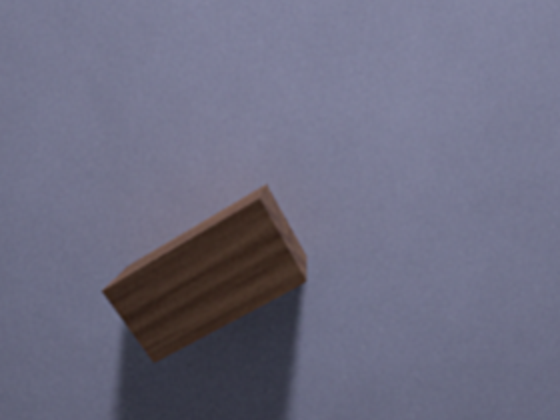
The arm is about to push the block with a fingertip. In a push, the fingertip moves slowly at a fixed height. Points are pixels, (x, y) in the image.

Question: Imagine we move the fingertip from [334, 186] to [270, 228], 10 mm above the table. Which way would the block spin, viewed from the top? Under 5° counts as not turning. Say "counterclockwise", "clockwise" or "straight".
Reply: straight
